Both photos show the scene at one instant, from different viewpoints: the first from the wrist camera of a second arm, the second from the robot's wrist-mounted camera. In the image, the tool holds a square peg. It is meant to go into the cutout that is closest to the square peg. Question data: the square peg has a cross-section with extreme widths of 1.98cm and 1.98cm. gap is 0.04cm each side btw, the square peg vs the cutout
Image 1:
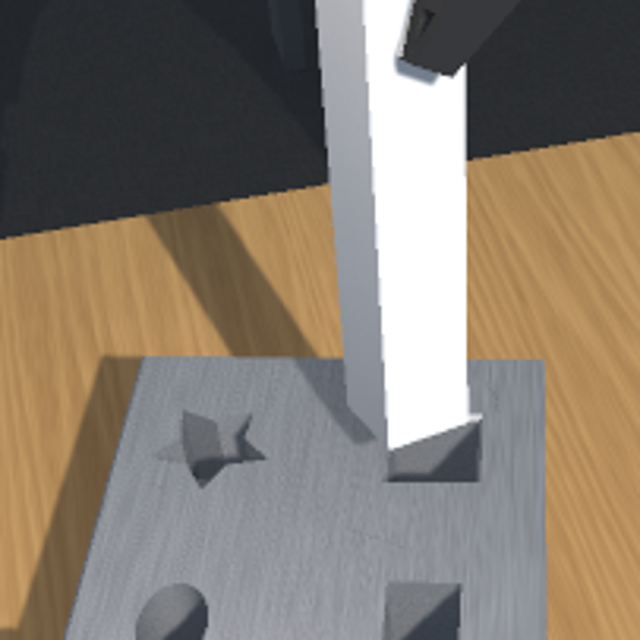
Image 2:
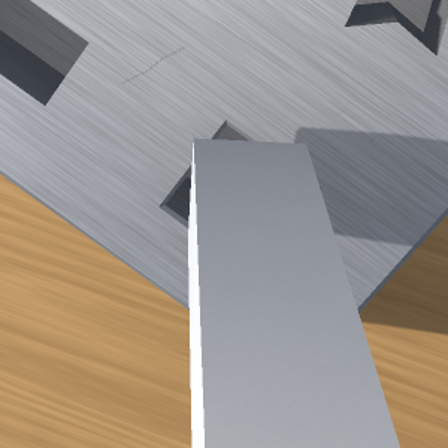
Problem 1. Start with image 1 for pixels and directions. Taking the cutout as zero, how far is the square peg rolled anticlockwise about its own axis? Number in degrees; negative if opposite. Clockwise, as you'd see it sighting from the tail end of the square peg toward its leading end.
32
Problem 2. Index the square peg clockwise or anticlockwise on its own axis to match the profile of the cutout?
Clockwise
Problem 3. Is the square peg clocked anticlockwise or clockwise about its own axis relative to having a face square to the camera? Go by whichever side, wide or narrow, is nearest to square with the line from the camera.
Anticlockwise
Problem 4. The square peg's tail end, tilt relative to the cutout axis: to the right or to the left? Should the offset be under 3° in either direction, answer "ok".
ok
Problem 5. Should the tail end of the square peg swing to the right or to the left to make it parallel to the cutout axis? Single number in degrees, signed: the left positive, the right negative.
1
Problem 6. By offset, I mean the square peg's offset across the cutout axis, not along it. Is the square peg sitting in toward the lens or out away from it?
in
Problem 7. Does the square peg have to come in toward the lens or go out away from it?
out
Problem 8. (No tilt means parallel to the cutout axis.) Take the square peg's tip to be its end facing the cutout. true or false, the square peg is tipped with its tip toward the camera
true
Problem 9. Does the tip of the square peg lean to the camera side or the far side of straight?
It leans to the camera side, by 8°.
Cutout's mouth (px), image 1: (433, 447)
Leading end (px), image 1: (407, 417)
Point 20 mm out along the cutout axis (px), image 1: (430, 381)
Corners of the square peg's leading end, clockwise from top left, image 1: (353, 410), (422, 387), (461, 425), (390, 450)
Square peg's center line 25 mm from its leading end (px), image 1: (402, 319)
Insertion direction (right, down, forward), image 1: [0.02, 0.63, 0.77]
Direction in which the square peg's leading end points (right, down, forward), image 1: [0.01, 0.73, 0.68]
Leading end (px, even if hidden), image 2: (245, 189)
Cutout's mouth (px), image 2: (238, 198)
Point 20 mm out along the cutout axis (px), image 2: (231, 236)
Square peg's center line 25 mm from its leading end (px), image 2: (254, 253)
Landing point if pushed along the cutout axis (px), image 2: (248, 171)
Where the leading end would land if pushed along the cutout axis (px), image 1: (409, 452)
